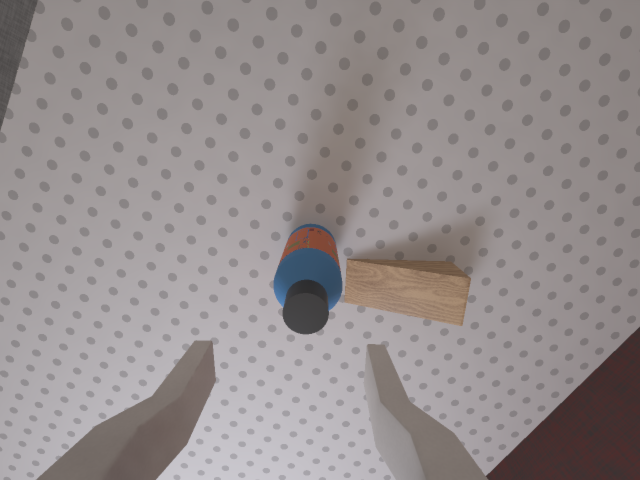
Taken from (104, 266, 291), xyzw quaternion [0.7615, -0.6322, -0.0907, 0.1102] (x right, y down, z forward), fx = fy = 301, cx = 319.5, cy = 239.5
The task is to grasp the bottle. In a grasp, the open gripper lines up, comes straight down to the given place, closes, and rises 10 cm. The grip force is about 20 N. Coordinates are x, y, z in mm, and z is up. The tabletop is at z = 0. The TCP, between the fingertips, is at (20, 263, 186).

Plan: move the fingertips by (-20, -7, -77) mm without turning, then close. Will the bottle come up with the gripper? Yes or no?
Yes
